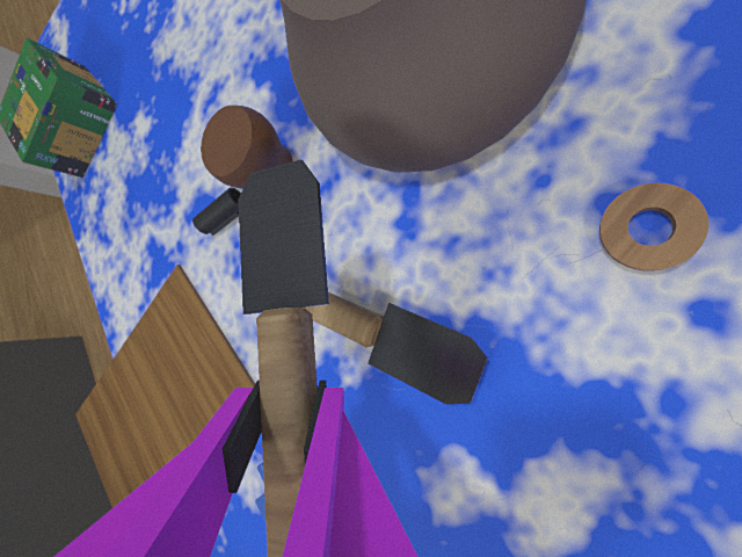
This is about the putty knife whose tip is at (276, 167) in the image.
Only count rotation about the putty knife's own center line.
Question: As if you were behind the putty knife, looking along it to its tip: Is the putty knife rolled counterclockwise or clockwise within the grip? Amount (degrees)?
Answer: counterclockwise, 19 deg
